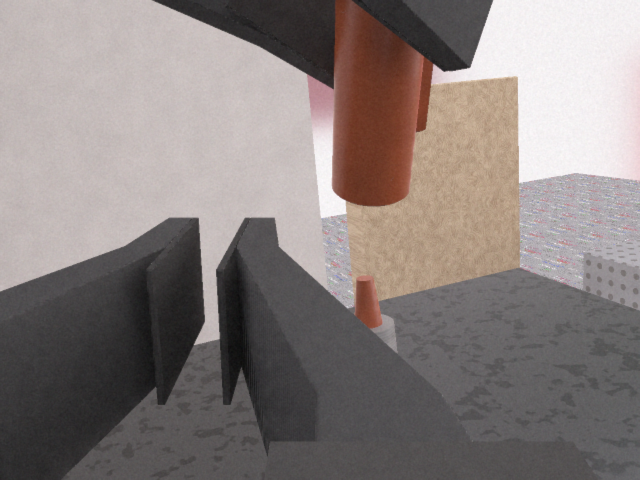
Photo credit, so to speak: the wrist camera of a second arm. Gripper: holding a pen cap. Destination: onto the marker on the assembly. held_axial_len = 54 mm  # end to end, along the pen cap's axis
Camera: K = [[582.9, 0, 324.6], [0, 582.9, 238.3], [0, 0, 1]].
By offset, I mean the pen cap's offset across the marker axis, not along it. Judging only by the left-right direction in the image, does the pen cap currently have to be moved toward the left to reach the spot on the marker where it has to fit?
Yes
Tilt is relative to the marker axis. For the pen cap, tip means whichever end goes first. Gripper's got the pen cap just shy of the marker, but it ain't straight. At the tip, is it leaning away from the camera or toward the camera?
Away
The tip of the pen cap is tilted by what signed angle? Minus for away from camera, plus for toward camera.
-19°
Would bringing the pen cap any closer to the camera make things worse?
No
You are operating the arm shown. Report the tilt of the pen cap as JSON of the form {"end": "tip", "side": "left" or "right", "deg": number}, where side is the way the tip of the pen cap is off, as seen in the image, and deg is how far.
{"end": "tip", "side": "left", "deg": 7}
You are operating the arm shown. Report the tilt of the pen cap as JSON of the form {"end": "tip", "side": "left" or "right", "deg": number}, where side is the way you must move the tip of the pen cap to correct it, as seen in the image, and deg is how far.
{"end": "tip", "side": "right", "deg": 7}
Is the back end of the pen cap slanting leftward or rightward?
It slants rightward.
